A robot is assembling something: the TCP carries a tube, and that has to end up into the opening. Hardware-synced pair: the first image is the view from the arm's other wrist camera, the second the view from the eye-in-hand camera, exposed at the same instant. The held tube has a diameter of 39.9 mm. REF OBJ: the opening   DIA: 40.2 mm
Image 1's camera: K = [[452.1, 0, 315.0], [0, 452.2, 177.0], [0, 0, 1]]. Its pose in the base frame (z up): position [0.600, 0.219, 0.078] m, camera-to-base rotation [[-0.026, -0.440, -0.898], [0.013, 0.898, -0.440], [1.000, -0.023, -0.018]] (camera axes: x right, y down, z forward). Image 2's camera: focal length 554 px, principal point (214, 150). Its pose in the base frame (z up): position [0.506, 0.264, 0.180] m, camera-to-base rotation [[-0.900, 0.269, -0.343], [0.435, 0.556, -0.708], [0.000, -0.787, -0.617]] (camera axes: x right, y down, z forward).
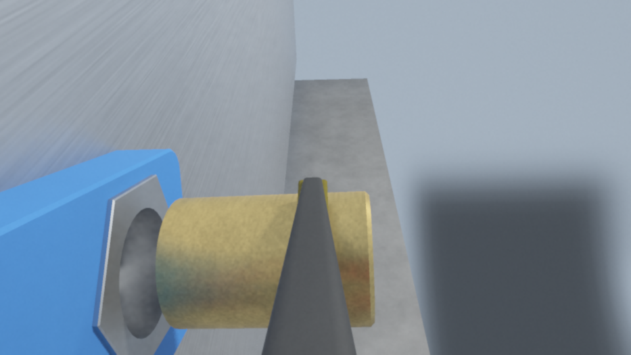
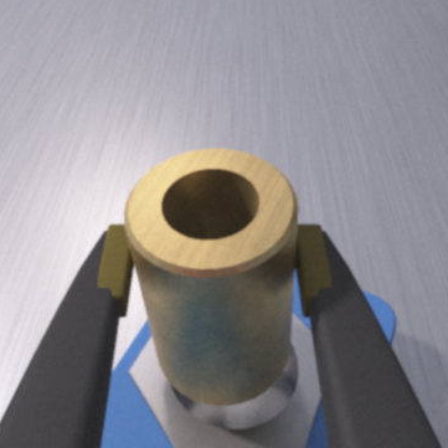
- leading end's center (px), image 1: (183, 261)
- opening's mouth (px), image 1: (147, 271)
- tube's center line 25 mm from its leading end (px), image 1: (262, 259)
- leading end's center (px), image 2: (223, 338)
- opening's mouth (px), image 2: (233, 363)
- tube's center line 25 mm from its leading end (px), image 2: (218, 288)
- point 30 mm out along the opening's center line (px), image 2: (235, 303)
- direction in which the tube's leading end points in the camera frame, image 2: [0.06, 0.76, 0.65]
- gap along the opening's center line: 12 mm
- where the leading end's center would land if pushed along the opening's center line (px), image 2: (222, 360)
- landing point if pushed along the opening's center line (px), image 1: (146, 262)

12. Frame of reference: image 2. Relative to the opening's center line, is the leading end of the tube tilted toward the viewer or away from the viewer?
away

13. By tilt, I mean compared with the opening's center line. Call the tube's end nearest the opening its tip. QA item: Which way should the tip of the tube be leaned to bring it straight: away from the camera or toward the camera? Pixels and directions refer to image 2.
The tip should be leaned 3° toward the camera.

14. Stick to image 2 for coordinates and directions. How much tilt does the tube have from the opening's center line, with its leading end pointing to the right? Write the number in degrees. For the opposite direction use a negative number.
3

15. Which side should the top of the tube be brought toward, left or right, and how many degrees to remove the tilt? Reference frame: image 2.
Right, 3°

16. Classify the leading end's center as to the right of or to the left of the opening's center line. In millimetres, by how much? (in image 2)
left, 3 mm

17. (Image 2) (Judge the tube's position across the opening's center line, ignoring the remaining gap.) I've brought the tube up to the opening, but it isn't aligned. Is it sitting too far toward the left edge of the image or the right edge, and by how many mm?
The left edge, 3 mm

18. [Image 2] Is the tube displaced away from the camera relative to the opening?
Yes

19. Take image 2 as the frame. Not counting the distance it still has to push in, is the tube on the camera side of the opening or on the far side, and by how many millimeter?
On the far side, 1 mm.

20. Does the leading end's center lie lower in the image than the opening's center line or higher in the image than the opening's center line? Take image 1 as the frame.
higher

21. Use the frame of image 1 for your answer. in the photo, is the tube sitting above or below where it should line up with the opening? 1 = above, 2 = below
1
